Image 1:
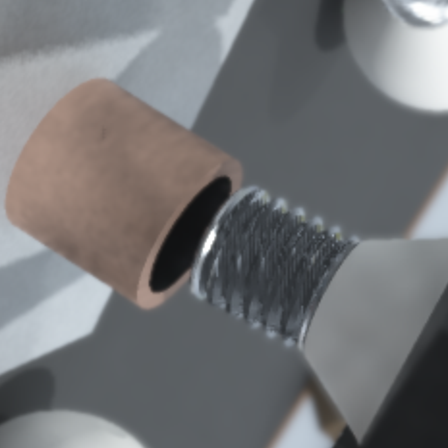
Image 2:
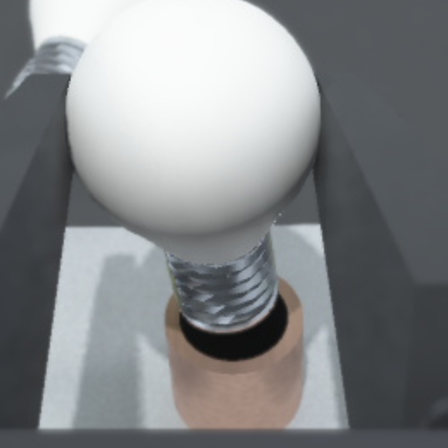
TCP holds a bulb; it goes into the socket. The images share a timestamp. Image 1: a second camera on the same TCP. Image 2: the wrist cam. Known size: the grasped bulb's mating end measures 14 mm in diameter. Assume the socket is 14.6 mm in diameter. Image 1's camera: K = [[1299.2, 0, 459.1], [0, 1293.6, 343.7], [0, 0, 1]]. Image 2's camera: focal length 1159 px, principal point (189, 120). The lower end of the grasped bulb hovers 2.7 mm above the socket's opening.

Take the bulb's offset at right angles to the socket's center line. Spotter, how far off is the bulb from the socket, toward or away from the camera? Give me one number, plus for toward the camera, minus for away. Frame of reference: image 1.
-1 mm
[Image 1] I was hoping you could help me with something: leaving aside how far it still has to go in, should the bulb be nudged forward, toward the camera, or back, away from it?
forward
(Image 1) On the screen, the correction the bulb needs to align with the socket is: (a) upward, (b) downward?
(b) downward
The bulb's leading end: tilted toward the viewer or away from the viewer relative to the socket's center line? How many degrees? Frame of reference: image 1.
2 deg away
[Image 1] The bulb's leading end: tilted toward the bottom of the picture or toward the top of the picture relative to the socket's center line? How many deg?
5 deg down
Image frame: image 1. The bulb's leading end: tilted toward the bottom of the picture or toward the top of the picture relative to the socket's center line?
Down
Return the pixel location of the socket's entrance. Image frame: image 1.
(191, 234)
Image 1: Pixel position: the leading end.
(222, 239)
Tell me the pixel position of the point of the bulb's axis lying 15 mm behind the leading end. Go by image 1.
(345, 303)
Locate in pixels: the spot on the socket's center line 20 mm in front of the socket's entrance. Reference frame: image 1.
(350, 335)
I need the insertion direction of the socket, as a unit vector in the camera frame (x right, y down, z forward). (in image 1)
[-0.84, -0.53, 0.07]
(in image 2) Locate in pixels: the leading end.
(227, 293)
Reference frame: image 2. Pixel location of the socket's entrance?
(233, 316)
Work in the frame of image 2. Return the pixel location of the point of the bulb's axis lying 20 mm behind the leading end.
(206, 188)
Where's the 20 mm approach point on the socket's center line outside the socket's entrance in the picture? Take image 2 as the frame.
(228, 213)
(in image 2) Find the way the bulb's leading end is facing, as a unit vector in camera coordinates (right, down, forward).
[0.15, 0.74, 0.66]
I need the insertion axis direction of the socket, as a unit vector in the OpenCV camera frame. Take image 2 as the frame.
[0.06, 0.74, 0.67]
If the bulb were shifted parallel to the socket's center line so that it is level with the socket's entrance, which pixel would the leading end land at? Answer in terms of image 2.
(228, 306)
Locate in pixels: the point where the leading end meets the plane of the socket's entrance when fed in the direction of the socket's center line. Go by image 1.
(201, 226)
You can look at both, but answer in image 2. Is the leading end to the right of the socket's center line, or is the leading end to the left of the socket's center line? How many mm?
1 mm left
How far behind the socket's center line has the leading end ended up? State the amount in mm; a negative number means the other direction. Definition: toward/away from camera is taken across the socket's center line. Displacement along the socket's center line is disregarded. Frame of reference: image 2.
2
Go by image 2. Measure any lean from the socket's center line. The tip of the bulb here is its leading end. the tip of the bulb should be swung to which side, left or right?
left
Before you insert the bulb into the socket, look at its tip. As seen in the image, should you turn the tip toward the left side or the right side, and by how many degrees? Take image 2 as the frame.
The left side, 5 degrees
